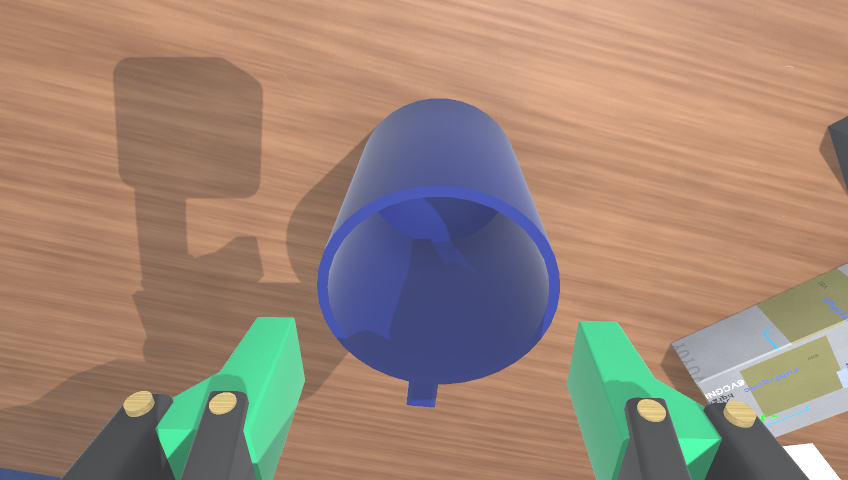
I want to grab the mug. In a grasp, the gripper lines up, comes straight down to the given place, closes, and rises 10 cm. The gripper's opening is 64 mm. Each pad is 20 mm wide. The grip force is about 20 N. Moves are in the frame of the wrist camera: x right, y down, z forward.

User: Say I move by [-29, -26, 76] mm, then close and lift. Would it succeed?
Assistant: Yes
